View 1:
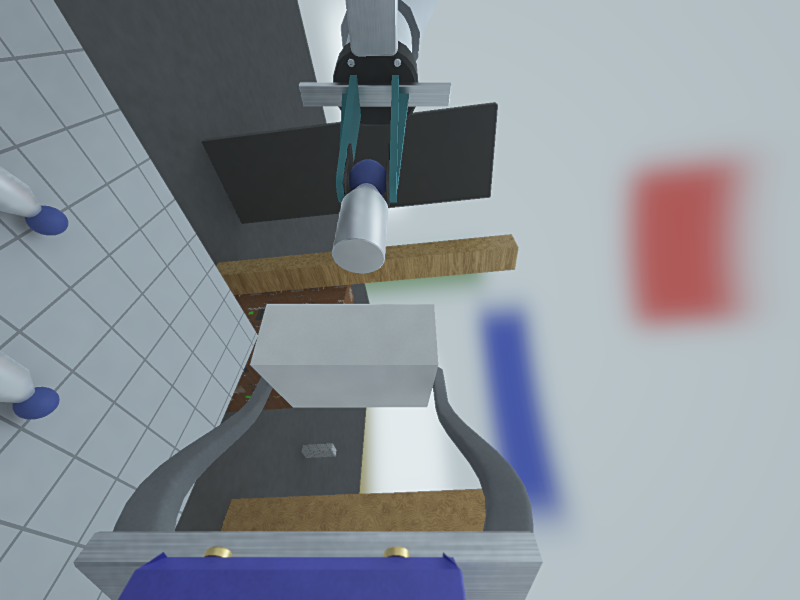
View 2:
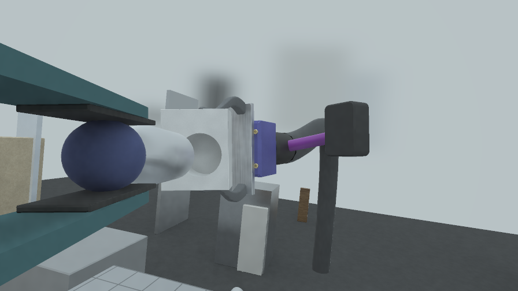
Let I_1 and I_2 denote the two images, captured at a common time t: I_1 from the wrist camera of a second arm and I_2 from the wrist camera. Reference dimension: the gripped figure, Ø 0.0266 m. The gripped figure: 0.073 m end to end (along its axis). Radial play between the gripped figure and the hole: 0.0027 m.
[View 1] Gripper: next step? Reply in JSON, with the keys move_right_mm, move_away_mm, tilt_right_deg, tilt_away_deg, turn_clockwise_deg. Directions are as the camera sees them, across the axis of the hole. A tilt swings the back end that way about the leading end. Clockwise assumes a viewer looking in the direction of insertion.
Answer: {"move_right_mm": -1.6, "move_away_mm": -5.4, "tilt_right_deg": -2, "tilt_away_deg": 0, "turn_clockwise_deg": 0}
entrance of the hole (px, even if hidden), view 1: [347, 331]
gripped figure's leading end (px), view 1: [358, 257]
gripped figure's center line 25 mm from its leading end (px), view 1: [363, 222]
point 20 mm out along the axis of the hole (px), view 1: [351, 291]
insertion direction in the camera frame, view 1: [0.00, 0.83, -0.55]
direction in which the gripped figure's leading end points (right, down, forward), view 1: [-0.03, 0.83, -0.55]
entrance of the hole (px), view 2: [199, 154]
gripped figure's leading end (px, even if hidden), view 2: [171, 155]
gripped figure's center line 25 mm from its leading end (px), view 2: [152, 155]
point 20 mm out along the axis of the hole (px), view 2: [192, 155]
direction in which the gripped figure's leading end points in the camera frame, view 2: [0.01, 0.04, 1.00]
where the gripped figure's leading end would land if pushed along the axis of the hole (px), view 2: [192, 154]
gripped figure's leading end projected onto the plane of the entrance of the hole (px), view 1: [350, 337]
